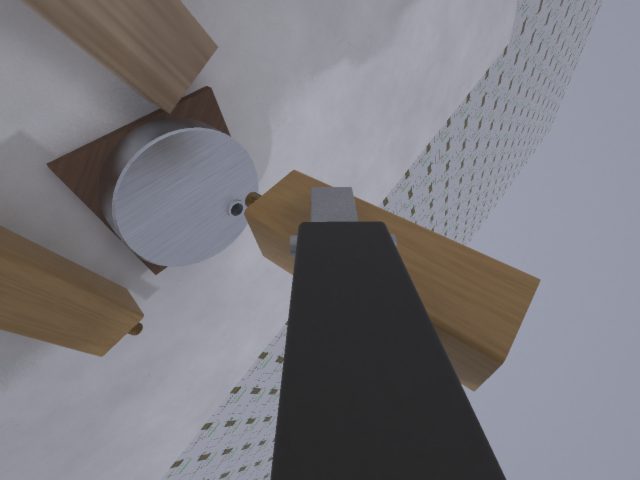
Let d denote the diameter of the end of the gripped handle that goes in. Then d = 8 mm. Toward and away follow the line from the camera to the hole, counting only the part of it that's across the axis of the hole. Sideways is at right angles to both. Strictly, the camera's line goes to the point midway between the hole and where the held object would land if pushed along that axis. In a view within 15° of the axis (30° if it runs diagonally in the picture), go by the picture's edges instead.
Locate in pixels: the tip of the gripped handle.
[251, 199]

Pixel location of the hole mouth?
[237, 209]

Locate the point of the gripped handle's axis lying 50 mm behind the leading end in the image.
[337, 246]

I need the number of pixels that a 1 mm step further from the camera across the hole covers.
1.3

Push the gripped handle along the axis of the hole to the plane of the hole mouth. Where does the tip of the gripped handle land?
[209, 170]

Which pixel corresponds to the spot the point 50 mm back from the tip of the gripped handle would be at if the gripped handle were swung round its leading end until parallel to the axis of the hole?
[329, 253]

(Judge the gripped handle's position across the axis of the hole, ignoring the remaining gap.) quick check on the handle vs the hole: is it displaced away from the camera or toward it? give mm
toward the camera, 31.0 mm

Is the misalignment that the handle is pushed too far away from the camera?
No

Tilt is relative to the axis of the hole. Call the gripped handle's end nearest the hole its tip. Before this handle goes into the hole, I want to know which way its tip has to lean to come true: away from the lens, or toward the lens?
Away from the lens

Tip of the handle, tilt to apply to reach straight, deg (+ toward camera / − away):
-3°

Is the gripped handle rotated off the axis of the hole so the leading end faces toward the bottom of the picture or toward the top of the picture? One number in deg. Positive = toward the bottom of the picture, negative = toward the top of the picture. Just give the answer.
5

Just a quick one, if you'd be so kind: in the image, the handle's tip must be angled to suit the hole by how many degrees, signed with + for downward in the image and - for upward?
-5°

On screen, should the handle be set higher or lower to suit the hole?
lower

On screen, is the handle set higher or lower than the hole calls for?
higher
